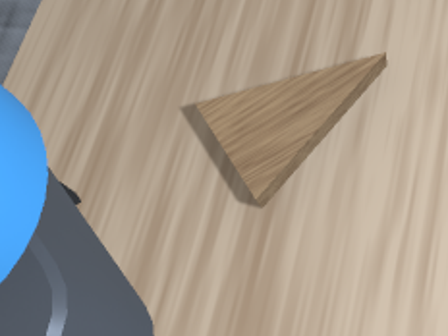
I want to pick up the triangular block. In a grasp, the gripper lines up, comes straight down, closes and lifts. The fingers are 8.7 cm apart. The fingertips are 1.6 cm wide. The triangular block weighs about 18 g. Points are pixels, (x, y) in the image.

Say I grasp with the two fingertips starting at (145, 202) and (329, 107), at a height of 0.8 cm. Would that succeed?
No.
